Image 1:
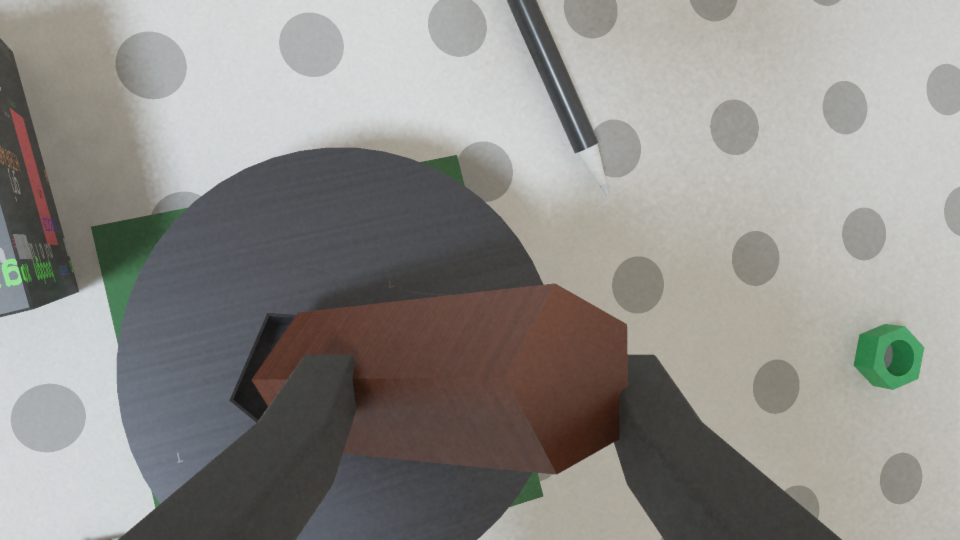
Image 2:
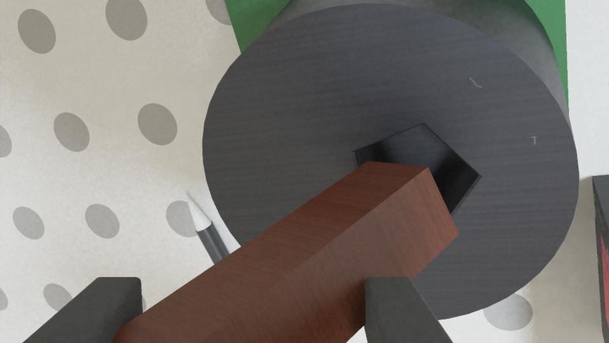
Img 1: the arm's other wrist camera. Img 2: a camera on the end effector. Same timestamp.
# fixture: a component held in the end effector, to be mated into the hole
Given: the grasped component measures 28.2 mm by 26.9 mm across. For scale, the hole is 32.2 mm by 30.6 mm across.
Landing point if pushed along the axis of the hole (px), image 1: [310, 380]
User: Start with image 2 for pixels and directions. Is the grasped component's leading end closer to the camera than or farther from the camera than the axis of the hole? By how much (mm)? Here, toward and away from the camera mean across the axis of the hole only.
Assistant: 0.2 mm closer
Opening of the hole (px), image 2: [411, 181]
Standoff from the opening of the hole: 12.5 mm
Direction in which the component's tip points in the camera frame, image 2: [0.66, -0.41, 0.63]
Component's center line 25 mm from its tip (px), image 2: [341, 260]
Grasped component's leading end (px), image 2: [405, 208]
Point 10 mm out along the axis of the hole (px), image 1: [313, 379]
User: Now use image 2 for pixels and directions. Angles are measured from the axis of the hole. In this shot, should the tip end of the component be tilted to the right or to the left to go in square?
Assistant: It should be tilted to the left.
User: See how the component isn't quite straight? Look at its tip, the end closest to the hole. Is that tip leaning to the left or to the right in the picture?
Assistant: Right
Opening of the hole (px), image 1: [309, 380]
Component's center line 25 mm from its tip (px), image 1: [384, 379]
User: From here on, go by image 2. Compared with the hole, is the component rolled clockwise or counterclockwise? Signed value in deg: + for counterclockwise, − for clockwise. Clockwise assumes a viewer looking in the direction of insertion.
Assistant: -15
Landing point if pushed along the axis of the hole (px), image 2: [411, 180]
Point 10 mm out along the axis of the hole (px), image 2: [407, 203]
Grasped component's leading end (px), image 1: [315, 380]
